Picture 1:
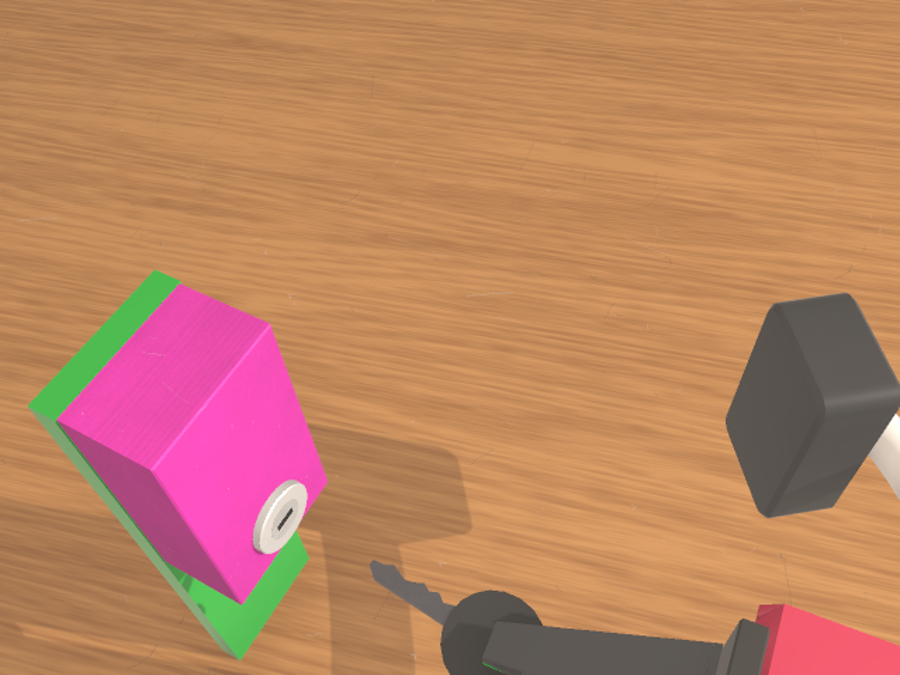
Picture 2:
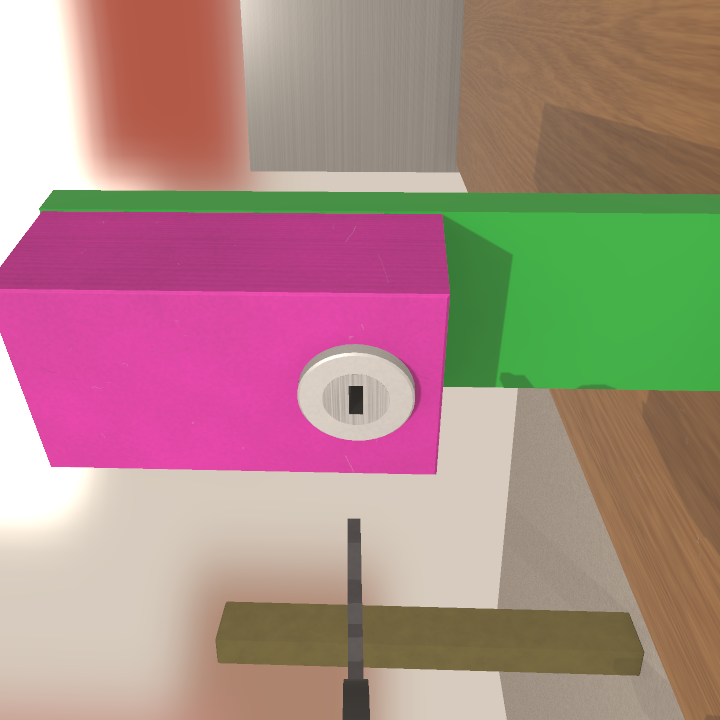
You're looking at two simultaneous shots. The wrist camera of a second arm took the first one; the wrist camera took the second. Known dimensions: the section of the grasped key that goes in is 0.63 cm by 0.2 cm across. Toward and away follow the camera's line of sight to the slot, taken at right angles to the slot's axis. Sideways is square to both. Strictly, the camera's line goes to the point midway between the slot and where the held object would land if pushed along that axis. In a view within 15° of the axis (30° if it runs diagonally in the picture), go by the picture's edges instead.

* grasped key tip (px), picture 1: [371, 563]
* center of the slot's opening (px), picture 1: [285, 519]
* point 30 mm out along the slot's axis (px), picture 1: [376, 567]
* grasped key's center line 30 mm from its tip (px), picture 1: [465, 624]
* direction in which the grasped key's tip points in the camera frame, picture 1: [-0.83, -0.45, 0.34]
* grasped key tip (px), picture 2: [353, 522]
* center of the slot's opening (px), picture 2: [355, 400]
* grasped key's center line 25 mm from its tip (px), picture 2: [355, 687]
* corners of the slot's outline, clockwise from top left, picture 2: [348, 385], [362, 385], [363, 414], [349, 414]
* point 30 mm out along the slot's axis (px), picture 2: [347, 534]
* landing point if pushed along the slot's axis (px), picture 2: [360, 398]
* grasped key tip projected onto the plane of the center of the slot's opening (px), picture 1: [286, 519]
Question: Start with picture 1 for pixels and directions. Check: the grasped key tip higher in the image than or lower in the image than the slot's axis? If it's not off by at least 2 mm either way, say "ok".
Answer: ok
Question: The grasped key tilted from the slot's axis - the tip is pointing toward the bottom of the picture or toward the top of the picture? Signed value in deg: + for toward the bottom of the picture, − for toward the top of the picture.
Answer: -5
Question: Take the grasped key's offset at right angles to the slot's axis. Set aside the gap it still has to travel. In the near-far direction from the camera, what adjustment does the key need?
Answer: Move it nearer the camera.
